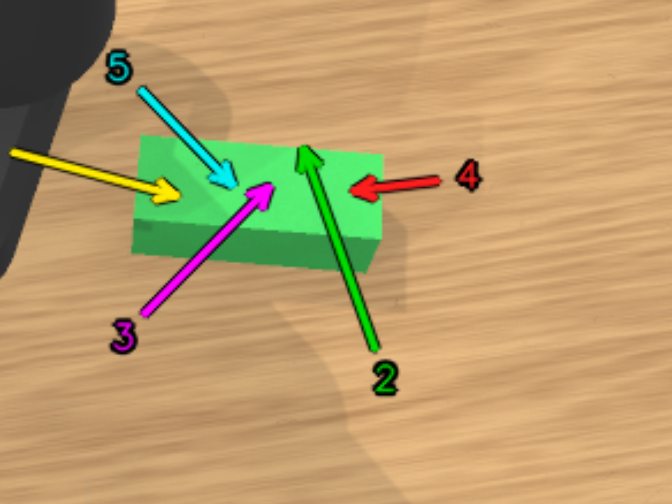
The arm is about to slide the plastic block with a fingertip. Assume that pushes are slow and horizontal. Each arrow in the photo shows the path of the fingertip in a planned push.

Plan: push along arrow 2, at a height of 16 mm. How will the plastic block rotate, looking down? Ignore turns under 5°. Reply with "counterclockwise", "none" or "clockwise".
counterclockwise
